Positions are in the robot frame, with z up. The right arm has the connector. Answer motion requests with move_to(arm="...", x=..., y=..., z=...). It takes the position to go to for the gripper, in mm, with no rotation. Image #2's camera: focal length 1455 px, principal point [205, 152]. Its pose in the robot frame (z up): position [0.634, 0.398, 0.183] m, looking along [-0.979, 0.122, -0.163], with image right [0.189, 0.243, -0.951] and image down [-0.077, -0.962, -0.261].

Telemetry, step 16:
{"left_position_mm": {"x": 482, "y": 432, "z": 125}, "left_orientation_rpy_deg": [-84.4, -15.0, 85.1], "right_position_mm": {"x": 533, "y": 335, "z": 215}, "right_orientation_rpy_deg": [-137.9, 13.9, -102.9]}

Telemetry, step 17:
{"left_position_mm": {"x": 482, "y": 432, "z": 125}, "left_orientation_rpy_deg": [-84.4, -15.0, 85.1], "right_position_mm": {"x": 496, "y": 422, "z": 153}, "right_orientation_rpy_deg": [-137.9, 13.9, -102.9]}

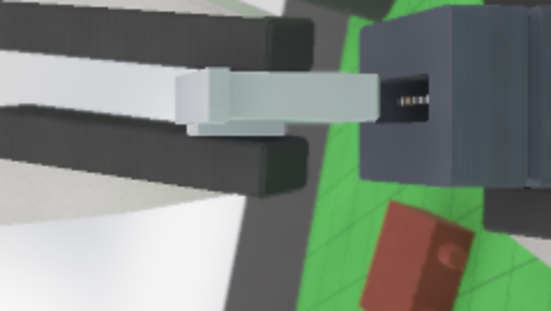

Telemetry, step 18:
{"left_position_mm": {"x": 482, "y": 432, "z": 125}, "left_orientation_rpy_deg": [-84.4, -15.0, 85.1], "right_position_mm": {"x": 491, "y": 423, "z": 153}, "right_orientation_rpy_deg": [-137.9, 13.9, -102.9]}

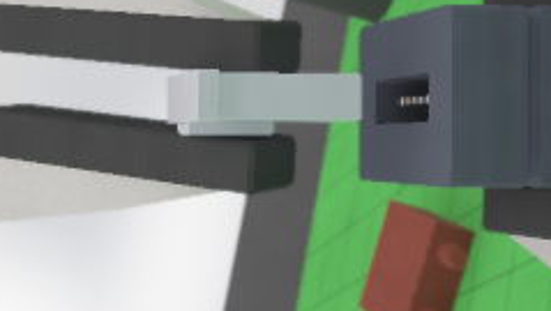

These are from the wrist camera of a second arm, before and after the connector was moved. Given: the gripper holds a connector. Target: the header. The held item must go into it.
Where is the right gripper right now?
{"x": 491, "y": 423, "z": 153}
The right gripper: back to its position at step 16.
move_to(arm="right", x=533, y=335, z=215)
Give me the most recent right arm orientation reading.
[-137.9, 13.9, -102.9]
